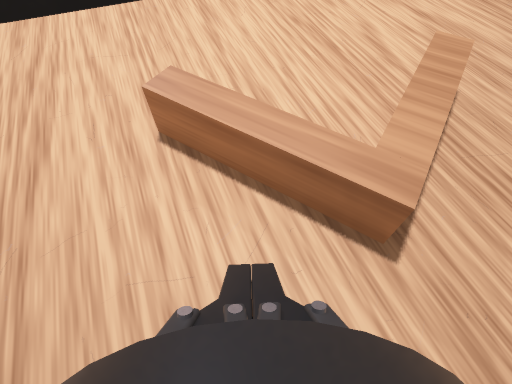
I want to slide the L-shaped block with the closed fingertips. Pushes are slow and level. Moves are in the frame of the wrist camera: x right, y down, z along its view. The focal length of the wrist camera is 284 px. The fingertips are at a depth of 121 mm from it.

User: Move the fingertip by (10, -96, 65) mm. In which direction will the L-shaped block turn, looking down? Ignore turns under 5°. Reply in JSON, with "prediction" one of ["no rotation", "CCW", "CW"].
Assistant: {"prediction": "CW"}
